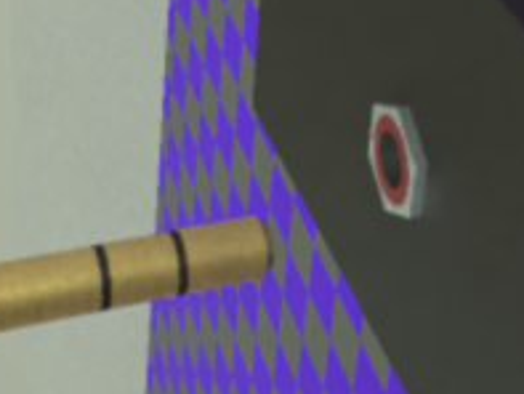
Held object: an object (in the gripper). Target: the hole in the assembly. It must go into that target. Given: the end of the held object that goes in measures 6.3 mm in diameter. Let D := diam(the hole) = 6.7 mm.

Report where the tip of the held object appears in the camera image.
(266, 245)
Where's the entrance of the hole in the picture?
(391, 160)
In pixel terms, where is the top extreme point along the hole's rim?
(386, 130)
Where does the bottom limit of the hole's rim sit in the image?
(396, 189)
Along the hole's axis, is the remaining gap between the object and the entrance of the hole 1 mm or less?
no
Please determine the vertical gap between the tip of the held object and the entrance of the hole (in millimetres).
18.3
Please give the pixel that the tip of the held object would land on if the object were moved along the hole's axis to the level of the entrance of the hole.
(430, 212)
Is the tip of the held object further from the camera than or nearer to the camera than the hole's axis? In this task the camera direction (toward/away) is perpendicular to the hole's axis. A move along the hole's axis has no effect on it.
nearer
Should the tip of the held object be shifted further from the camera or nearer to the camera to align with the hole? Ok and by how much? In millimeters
8.9 mm further
